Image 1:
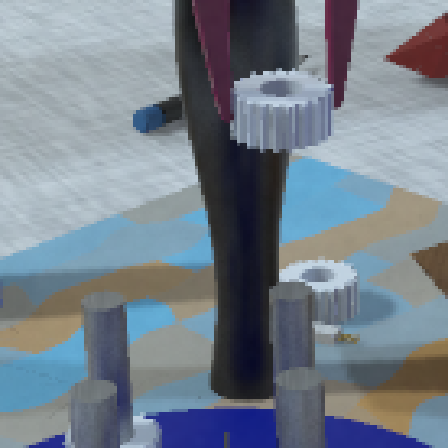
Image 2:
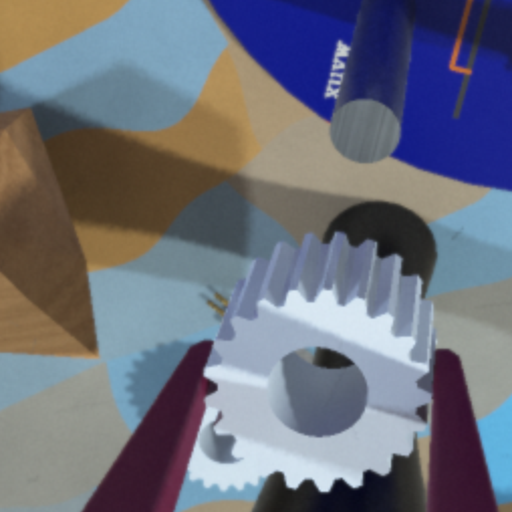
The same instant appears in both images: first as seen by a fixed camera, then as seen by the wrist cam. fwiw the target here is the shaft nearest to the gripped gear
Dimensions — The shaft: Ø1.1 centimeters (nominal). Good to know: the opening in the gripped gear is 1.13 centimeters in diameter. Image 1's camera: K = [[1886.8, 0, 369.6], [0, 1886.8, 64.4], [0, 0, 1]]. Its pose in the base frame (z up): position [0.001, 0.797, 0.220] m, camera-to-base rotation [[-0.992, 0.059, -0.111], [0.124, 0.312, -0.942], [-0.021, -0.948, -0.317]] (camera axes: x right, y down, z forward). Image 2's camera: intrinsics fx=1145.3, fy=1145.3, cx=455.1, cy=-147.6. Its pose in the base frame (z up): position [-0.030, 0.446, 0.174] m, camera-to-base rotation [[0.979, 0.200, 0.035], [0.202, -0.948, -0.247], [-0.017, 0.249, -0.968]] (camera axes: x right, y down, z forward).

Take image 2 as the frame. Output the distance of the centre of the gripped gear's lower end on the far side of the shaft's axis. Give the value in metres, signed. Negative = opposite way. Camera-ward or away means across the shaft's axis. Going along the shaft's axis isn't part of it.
0.0036

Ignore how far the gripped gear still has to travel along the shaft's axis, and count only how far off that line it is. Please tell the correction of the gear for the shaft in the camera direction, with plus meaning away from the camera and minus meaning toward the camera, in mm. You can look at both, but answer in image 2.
-3.6 mm

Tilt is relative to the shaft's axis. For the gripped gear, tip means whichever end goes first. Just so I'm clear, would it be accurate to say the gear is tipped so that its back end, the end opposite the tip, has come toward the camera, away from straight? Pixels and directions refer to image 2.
Yes

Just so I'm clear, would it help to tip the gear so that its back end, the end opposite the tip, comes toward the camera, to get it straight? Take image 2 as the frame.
No

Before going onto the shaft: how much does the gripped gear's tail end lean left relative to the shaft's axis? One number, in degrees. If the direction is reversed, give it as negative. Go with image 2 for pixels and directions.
1

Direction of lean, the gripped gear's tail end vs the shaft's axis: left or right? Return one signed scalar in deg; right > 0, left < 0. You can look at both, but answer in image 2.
-1

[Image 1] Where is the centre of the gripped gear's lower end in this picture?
(282, 132)

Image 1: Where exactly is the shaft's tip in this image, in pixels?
(291, 290)

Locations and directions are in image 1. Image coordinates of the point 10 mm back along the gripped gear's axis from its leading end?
(281, 95)

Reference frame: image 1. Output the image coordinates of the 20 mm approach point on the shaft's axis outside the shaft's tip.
(288, 218)

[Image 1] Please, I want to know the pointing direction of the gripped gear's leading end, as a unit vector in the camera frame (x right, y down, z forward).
[-0.01, 0.93, 0.35]

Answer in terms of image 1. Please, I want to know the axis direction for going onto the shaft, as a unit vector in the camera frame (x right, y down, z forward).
[0.02, 0.95, 0.32]

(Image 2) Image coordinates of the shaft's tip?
(364, 131)

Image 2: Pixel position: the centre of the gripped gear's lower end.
(331, 327)

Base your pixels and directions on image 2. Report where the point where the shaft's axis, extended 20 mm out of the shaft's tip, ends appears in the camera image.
(351, 201)

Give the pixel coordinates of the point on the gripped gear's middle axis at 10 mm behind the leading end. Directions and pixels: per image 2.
(319, 381)

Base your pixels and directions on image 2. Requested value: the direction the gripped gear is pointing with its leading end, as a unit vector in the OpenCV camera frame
[0.03, -0.20, 0.98]

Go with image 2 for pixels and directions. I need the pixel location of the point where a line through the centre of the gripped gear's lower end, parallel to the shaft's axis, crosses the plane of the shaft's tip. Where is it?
(364, 152)

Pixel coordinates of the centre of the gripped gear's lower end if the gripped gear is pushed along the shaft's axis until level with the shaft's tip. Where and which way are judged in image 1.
(287, 284)

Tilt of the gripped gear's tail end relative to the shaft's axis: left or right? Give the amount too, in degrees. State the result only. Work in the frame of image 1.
1° right
